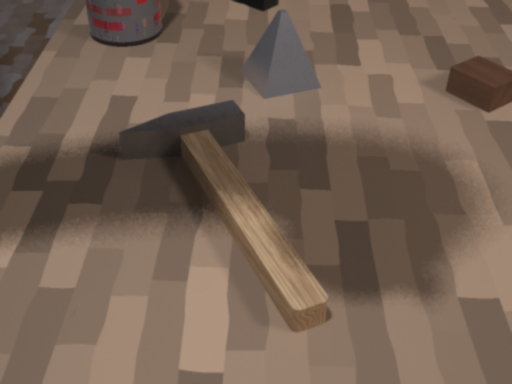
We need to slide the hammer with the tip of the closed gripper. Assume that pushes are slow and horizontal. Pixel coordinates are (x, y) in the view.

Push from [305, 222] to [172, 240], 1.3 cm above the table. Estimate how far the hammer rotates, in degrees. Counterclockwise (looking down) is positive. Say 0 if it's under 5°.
-34
